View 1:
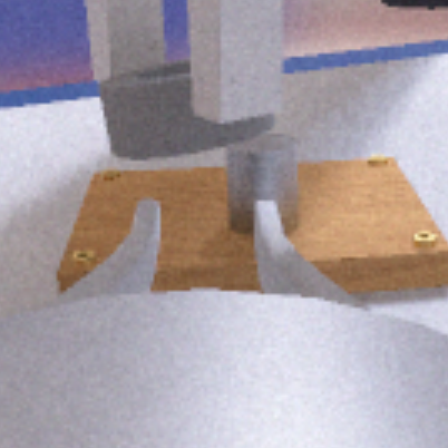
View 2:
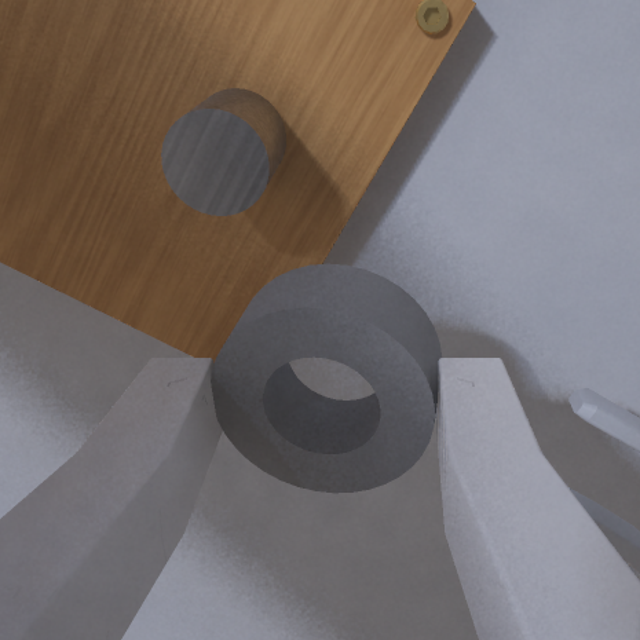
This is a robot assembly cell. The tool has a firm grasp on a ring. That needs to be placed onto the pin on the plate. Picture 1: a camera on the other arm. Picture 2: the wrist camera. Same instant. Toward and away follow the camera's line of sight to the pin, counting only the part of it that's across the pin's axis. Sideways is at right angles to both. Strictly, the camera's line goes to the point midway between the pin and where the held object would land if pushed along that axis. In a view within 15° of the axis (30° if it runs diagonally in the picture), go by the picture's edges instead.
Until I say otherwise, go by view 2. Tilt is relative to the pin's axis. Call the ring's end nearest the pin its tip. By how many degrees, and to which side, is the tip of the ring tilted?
5° to the right
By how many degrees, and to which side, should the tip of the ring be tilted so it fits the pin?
5° to the left
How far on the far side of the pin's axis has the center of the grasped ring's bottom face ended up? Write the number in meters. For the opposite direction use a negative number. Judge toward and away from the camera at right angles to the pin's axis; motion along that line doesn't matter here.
0.0186
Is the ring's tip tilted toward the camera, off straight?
Yes.
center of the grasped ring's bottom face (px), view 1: (193, 137)
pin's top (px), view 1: (261, 142)
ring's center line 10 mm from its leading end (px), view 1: (184, 89)
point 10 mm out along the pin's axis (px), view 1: (259, 100)
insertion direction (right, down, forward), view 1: [0.05, 0.98, 0.21]
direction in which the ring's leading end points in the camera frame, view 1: [0.18, 0.97, 0.14]
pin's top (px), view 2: (215, 164)
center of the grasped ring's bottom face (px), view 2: (339, 356)
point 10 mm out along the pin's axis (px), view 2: (200, 180)
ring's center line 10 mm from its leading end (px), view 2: (327, 391)
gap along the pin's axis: 0.0103 m
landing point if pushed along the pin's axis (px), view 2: (343, 328)
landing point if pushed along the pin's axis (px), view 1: (196, 186)
